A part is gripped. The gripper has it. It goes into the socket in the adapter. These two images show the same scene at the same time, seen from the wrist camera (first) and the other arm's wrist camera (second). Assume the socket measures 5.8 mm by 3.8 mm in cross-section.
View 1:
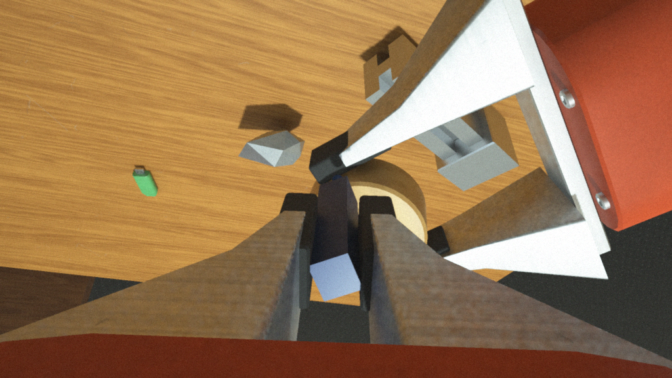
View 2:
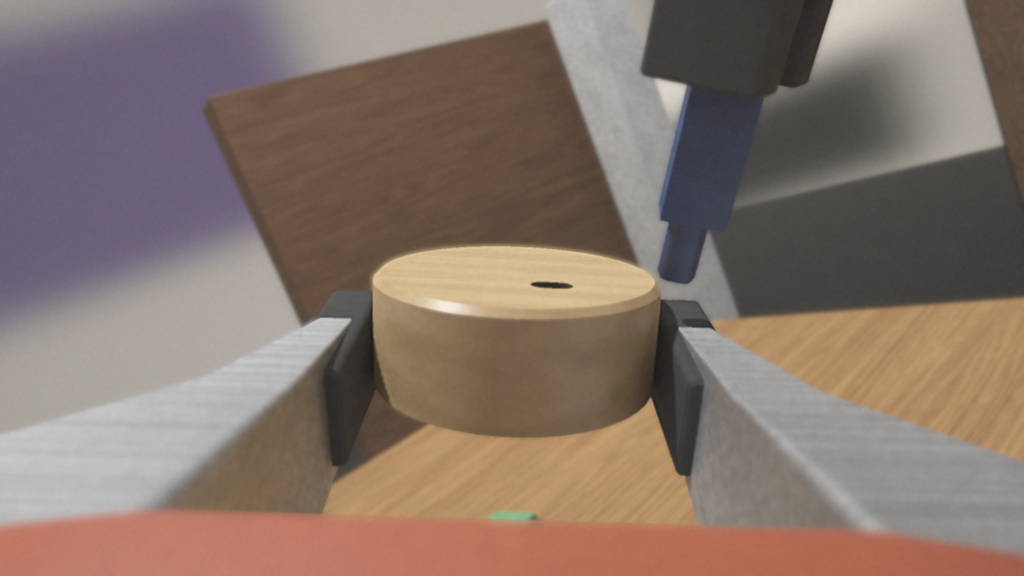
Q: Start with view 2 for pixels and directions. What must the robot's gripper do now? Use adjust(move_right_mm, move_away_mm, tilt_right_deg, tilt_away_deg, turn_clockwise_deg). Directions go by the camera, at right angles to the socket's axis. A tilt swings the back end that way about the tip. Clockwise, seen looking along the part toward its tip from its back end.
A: adjust(-16.4, -5.8, -7, 11, -4)

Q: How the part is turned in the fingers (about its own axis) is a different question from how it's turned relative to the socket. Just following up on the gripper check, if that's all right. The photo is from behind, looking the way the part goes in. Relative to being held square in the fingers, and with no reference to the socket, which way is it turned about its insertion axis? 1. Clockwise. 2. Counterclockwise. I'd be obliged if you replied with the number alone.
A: 2

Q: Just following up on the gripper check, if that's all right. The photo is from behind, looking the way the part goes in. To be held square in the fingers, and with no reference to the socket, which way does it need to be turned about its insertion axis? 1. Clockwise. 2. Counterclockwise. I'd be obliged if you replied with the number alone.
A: 1
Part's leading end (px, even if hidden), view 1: [339, 181]
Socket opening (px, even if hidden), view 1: [376, 219]
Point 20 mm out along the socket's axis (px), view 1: [371, 262]
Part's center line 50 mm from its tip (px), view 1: [335, 275]
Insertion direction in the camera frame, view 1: [0.14, -0.53, 0.83]
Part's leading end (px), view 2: [674, 279]
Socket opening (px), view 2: [551, 285]
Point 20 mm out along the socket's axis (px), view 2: [559, 132]
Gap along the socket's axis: 0.7 mm
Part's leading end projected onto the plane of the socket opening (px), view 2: [673, 284]
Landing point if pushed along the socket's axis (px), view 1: [339, 180]
